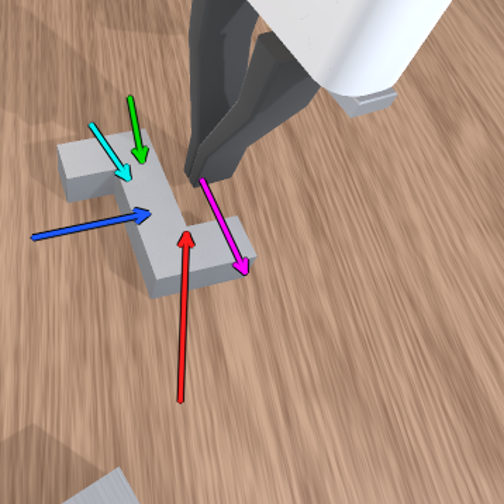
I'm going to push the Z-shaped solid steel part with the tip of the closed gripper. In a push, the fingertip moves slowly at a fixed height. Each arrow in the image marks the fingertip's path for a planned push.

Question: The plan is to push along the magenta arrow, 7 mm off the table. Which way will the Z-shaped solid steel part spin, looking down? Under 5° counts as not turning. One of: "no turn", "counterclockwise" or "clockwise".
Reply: clockwise

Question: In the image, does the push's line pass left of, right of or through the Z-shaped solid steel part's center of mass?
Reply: Right of it

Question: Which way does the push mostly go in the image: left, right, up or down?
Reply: down

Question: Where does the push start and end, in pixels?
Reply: From [202, 180] to [245, 272]
